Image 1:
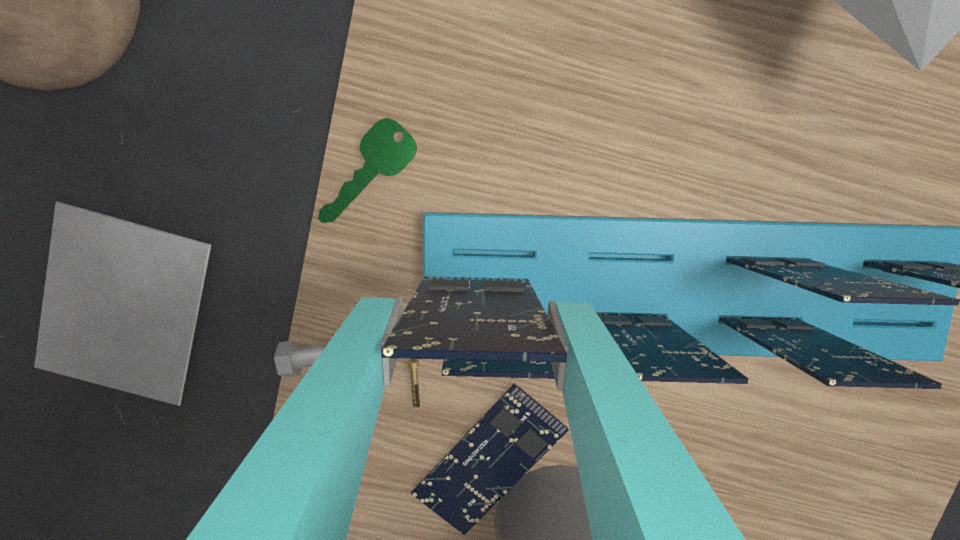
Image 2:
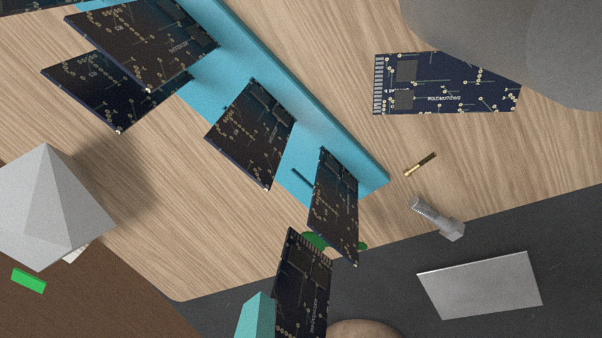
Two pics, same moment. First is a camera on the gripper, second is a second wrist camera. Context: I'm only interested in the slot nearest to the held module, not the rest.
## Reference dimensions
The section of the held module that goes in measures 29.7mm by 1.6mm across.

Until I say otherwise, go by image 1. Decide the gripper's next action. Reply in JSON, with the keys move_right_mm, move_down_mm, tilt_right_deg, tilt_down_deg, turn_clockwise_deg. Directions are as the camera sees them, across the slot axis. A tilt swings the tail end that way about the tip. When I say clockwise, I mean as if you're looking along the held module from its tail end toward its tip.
{"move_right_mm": 6.4, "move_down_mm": -1.0, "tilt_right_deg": 0, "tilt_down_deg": 1, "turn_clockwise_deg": 0}
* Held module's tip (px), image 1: x=476, y=280
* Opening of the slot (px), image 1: x=493, y=254
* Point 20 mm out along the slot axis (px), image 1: x=495, y=263
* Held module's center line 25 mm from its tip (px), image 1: x=475, y=299
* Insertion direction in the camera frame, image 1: [0.01, -0.19, 0.98]
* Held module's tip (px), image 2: x=311, y=244
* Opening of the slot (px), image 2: x=310, y=185
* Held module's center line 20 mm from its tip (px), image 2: x=305, y=279
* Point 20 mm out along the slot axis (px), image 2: x=306, y=208
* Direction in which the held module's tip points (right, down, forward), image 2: [0.16, -0.57, 0.80]
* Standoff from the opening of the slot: 4.16 cm
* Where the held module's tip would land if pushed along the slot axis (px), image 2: x=319, y=191
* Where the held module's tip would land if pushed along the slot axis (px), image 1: x=476, y=256
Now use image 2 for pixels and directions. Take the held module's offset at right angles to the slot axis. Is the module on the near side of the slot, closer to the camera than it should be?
No
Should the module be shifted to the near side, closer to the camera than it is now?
Yes
